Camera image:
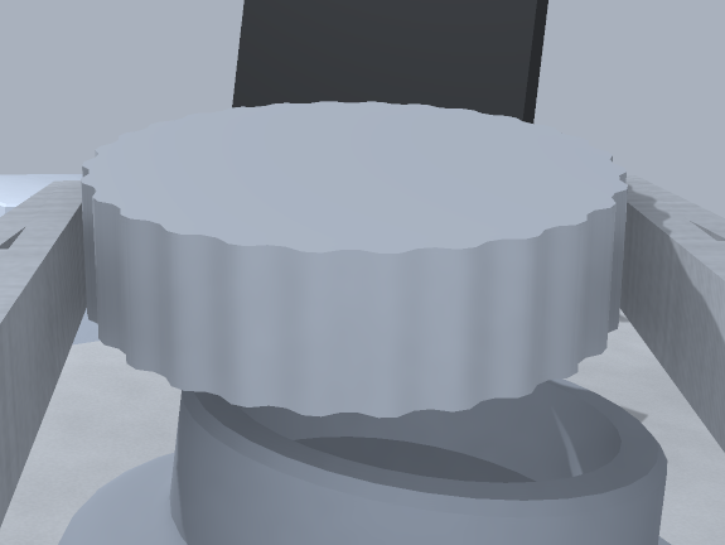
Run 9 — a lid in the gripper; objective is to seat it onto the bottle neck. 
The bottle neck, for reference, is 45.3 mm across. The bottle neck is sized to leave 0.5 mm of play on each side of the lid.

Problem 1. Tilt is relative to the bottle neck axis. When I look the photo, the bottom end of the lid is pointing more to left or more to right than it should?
right
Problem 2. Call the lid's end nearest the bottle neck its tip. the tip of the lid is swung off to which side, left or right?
right
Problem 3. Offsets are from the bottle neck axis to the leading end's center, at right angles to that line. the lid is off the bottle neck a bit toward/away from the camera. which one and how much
away, 4.7 mm
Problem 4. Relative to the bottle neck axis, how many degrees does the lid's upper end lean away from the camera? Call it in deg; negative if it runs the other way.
-11
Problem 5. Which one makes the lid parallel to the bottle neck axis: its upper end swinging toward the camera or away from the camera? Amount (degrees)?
11° away
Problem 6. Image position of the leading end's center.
(350, 285)
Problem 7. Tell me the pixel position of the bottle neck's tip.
(419, 401)
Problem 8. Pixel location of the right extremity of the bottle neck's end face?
(651, 435)
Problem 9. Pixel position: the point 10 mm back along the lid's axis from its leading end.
(350, 189)
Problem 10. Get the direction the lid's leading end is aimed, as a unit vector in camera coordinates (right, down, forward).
[0.00, 0.98, 0.21]
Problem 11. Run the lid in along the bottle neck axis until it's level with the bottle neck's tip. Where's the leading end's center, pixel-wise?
(339, 374)
